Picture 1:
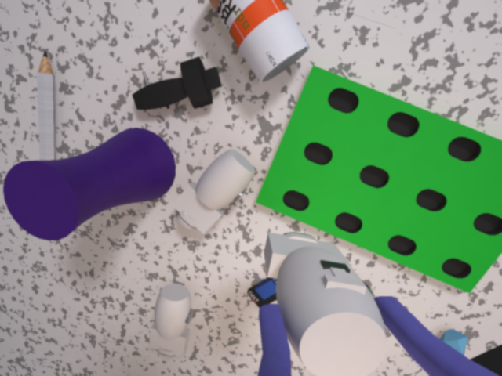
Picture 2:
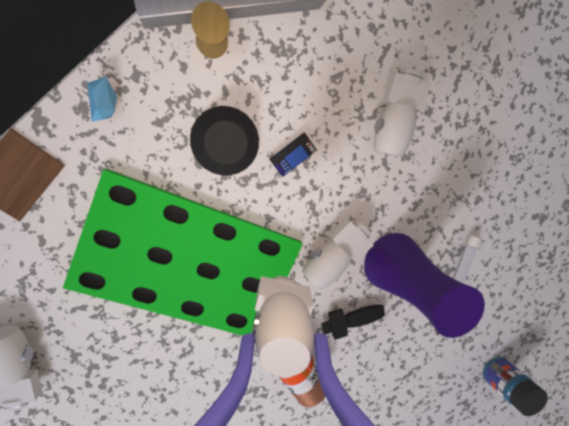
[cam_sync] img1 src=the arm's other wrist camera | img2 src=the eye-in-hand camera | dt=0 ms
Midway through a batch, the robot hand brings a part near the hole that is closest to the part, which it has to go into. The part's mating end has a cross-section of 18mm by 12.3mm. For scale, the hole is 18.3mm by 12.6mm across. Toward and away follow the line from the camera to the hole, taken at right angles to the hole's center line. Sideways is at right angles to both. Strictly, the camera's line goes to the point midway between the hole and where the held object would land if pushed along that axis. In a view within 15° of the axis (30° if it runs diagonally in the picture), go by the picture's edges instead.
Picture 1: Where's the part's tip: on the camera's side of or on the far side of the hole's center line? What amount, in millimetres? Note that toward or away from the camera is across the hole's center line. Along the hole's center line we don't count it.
camera's side, 0.4 mm
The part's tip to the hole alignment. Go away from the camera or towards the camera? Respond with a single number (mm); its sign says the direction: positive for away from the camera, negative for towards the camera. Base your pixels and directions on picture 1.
+0.4
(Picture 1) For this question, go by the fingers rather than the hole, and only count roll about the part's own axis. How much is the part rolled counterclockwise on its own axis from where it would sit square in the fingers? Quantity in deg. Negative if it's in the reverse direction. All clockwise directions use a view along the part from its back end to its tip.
-14
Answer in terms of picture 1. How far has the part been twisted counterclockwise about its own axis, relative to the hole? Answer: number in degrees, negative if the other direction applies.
+11
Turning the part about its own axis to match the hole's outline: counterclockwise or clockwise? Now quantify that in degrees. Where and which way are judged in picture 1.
clockwise, 11°
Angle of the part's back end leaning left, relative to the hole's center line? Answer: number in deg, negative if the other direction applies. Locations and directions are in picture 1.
-11
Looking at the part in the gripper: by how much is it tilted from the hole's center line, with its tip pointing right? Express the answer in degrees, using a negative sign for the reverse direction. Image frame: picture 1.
-11
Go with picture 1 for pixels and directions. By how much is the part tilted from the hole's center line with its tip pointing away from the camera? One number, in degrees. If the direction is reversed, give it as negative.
+3
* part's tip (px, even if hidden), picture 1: x=296, y=242
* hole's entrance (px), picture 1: x=296, y=200
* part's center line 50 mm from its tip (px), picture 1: x=328, y=314
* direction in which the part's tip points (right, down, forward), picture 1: [-0.02, -0.22, 0.97]
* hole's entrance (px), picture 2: x=269, y=247
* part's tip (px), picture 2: x=283, y=283
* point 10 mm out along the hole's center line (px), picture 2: x=271, y=252
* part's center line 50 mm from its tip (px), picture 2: x=284, y=338
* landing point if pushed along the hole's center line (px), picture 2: x=268, y=248
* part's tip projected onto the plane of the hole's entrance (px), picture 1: x=297, y=200
